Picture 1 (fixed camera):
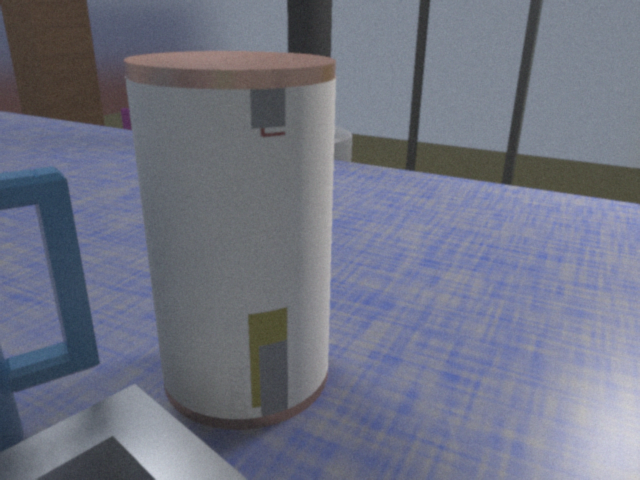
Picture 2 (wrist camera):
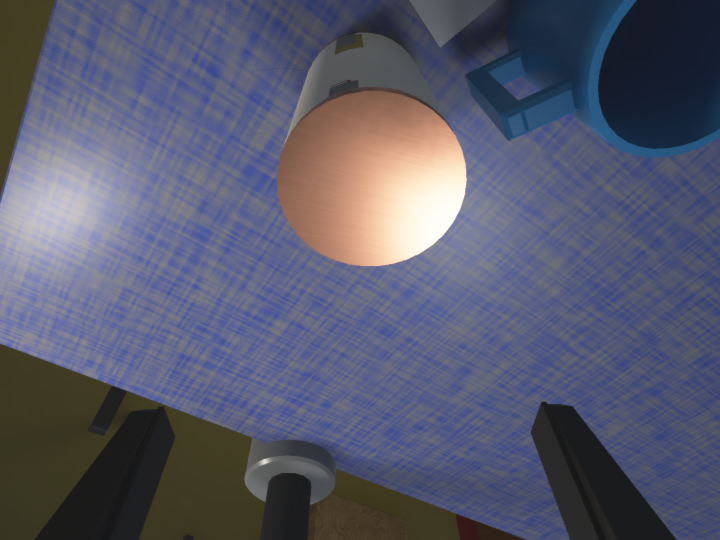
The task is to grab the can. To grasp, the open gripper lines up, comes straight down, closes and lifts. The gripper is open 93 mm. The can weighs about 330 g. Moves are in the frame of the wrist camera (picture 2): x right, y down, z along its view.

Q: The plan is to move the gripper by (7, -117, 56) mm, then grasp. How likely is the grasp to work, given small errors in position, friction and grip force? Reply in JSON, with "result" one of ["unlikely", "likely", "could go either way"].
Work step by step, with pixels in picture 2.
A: Open fingertips: (249, 60) and (495, 60)
Their height above the table: 83 mm
Way in: clear.
The fingers overlap it by 39 mm from their tips.
They only catch its edge, so the first finger pushes it aside.
Answer: {"result": "unlikely"}

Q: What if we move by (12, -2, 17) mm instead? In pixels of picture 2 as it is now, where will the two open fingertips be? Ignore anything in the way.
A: (236, 395) and (554, 391)

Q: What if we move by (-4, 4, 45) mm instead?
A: (210, 389) and (474, 386)
